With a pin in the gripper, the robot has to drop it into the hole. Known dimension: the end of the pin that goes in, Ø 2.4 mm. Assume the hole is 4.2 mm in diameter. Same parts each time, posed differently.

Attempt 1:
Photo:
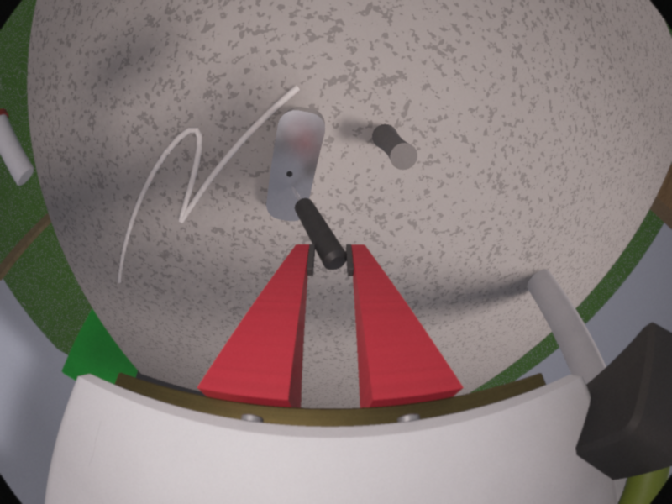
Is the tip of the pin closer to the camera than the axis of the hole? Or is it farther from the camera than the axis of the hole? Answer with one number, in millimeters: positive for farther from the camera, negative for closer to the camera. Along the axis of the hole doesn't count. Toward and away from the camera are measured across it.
+8.1
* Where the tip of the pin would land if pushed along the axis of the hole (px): (292, 186)

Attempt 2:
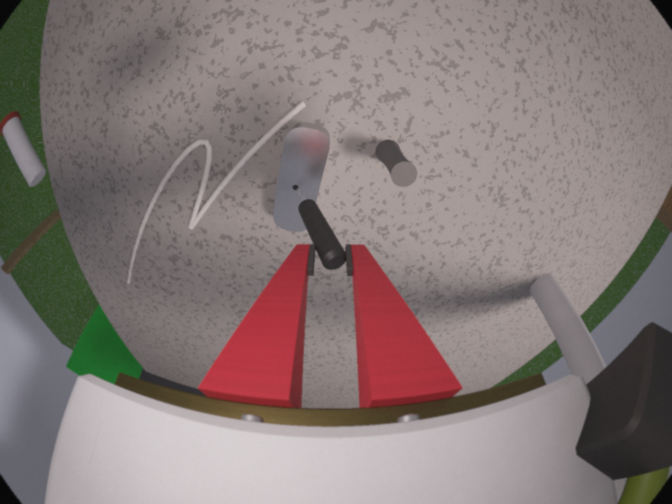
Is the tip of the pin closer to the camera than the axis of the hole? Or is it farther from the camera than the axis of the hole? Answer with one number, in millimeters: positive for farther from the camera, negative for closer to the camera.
-0.8
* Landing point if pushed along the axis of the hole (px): (298, 187)

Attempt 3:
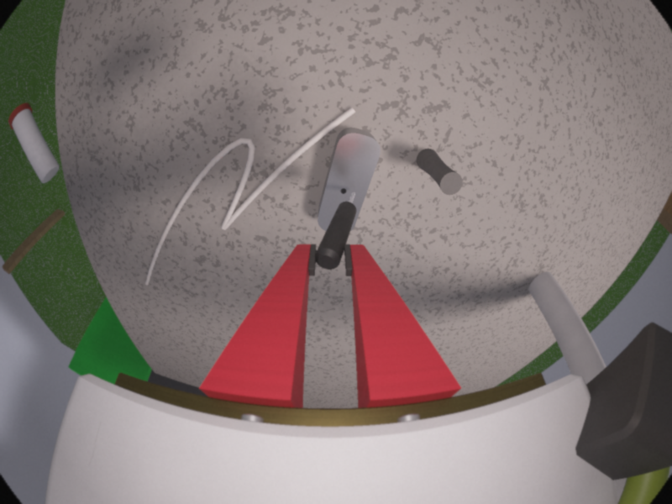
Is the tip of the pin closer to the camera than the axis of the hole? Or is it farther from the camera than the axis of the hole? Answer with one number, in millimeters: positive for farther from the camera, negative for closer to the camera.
-0.1
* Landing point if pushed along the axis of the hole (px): (353, 189)

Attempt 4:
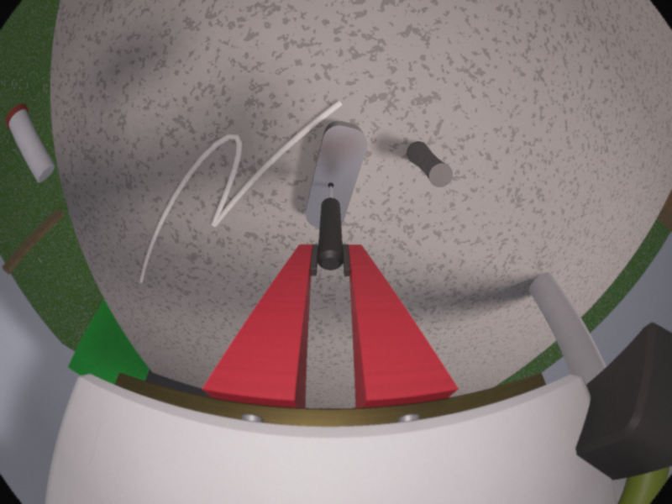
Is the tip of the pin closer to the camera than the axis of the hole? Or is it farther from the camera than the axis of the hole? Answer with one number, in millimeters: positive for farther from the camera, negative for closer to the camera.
0.0
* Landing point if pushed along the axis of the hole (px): (330, 185)

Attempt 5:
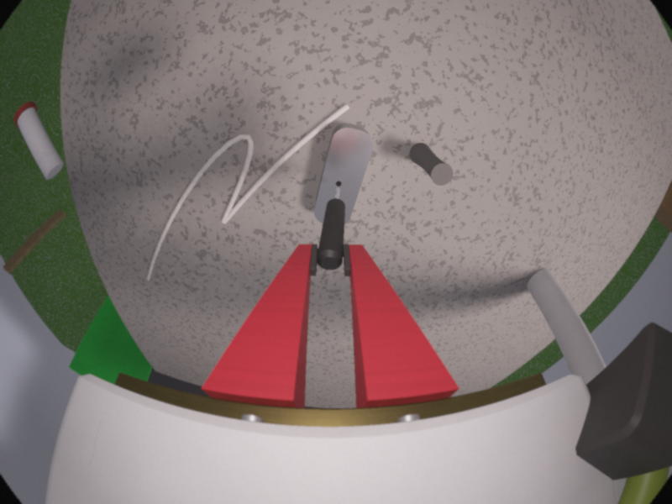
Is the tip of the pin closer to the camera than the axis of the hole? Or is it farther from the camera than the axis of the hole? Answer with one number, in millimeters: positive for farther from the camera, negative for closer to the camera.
-2.1
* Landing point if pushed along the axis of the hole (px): (337, 181)

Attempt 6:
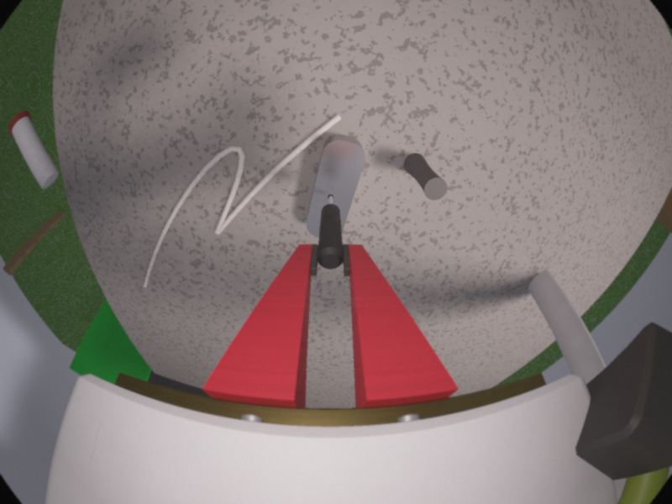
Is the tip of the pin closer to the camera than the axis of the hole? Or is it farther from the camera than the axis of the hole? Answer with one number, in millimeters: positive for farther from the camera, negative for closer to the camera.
-2.8
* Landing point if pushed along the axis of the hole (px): (330, 193)

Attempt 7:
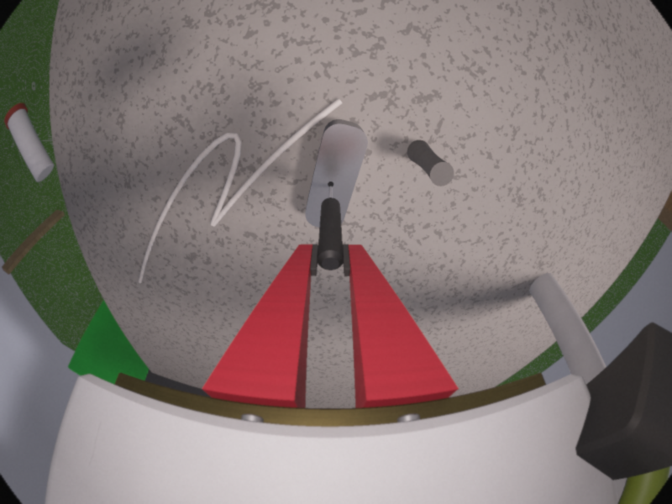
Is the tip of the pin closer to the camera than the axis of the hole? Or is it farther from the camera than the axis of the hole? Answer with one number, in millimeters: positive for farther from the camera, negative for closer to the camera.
+1.3
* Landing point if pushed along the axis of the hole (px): (330, 186)

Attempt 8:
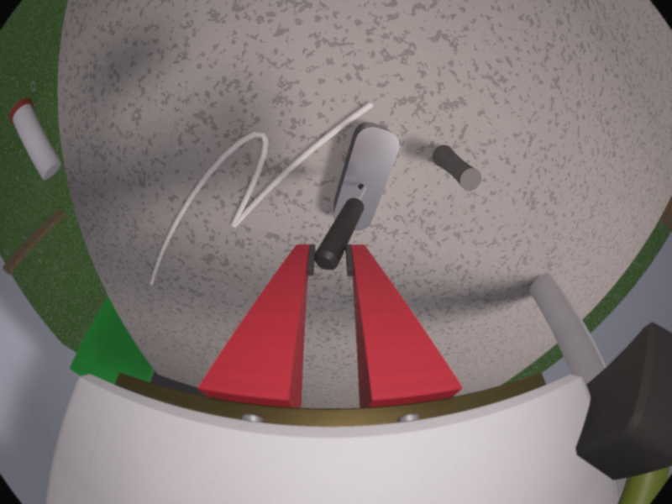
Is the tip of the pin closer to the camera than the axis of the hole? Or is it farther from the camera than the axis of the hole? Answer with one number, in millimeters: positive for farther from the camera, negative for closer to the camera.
-0.9
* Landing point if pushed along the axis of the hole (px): (364, 184)
